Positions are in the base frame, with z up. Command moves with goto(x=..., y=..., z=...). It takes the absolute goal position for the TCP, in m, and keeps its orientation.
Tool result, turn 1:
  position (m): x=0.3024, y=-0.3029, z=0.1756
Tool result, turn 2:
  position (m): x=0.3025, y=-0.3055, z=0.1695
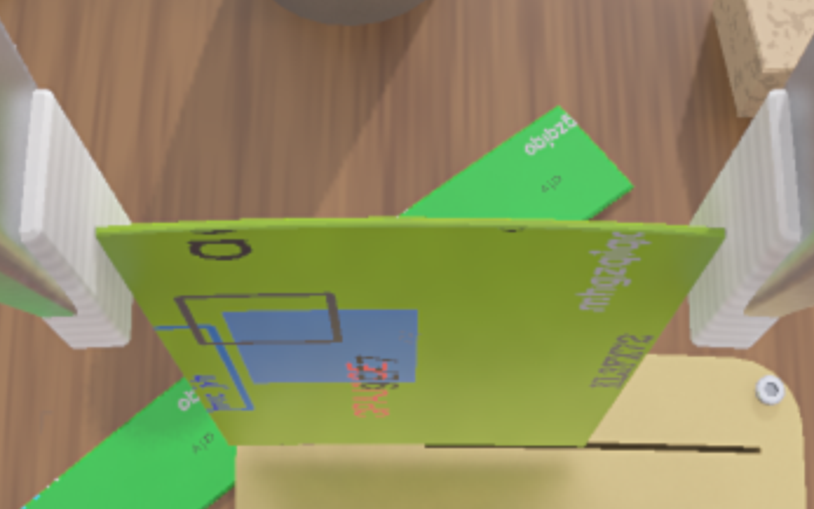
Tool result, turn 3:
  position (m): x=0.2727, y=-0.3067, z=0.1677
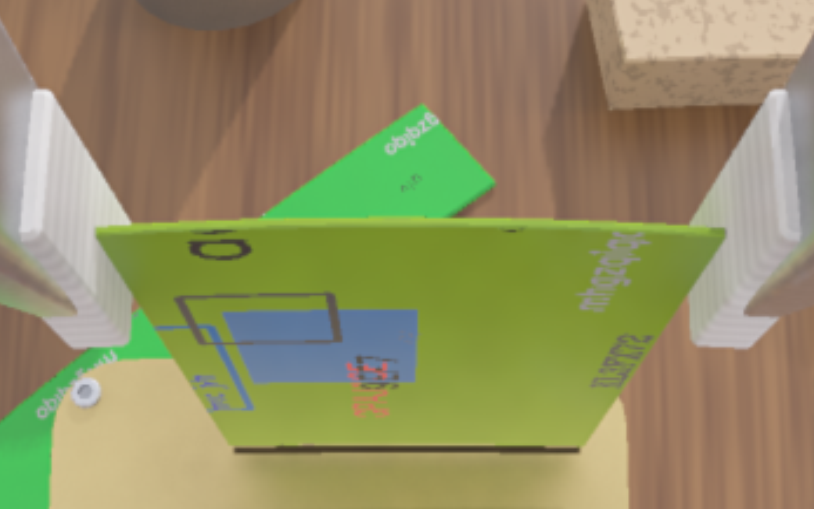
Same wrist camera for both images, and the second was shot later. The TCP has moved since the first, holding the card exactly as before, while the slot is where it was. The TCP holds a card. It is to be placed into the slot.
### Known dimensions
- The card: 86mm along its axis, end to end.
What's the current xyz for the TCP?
x=0.2727, y=-0.3067, z=0.1677
